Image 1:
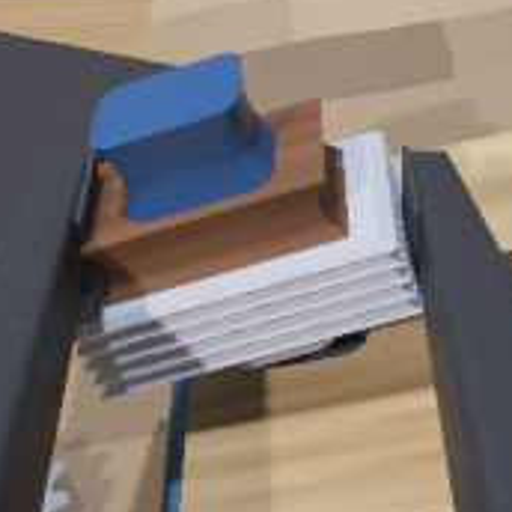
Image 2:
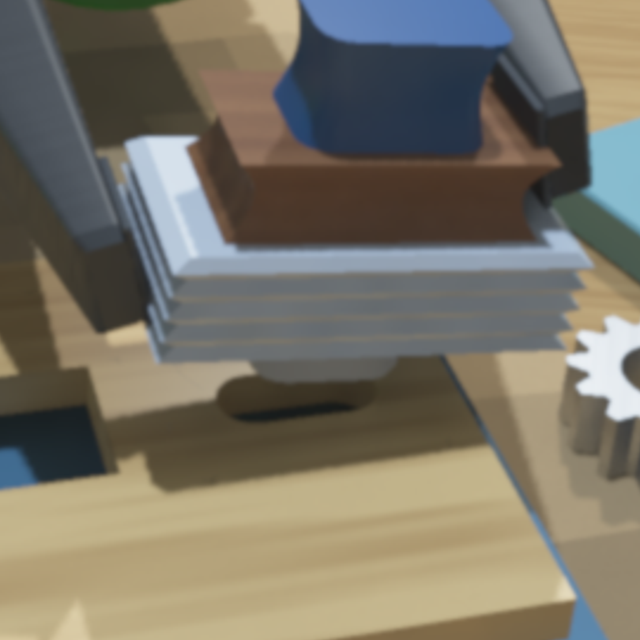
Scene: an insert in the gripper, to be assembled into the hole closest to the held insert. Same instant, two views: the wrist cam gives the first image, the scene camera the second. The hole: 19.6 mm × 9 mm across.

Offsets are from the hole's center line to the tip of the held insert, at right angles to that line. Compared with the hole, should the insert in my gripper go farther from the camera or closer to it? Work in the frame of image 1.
It should go farther from the camera.
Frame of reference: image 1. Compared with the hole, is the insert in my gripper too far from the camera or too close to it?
It's too close to the camera.
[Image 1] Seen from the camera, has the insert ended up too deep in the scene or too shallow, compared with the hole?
Too shallow
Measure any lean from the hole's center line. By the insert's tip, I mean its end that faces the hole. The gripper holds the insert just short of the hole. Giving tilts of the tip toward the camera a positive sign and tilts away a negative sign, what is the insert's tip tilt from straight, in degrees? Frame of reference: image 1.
+3°
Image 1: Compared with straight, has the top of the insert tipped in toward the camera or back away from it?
It has tipped 3 degrees back away from the camera.
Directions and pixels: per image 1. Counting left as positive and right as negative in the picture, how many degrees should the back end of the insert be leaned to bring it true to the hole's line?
-5°
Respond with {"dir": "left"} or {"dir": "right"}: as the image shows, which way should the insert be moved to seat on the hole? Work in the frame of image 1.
{"dir": "right"}
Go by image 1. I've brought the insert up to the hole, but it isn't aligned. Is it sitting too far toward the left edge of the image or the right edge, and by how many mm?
The left edge, 4 mm
